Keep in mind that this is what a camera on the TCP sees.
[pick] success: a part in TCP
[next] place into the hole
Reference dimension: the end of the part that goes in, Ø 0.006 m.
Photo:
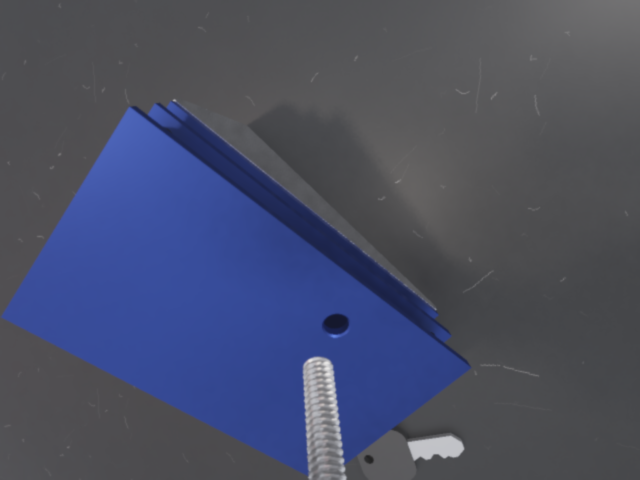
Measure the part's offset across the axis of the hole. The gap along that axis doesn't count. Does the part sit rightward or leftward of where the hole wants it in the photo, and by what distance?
Leftward, 5.4 mm
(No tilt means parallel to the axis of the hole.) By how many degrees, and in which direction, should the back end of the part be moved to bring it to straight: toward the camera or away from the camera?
11°, toward the camera
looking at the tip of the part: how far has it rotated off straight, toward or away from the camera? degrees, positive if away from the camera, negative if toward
-11°
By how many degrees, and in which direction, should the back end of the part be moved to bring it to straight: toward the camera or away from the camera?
11°, toward the camera
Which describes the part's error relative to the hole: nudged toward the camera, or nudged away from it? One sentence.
It's nudged toward the camera.
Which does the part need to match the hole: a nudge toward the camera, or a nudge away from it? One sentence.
It needs a nudge away from the camera.
